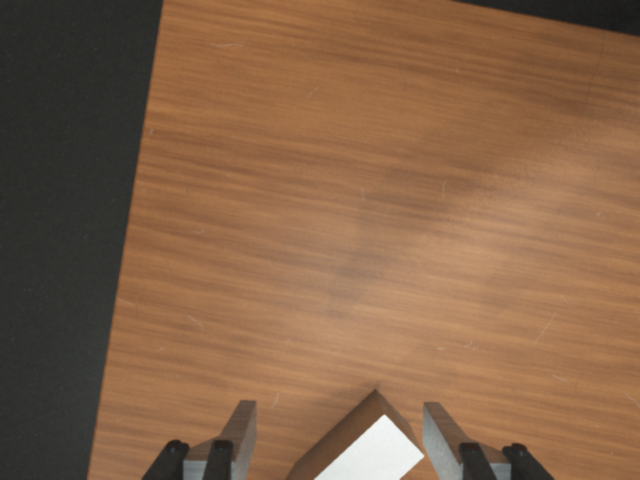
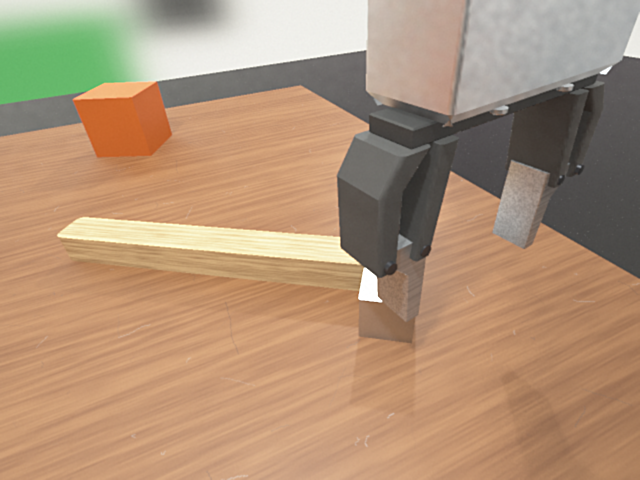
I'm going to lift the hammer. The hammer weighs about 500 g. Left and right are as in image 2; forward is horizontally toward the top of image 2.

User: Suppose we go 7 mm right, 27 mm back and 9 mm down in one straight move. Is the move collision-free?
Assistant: Yes
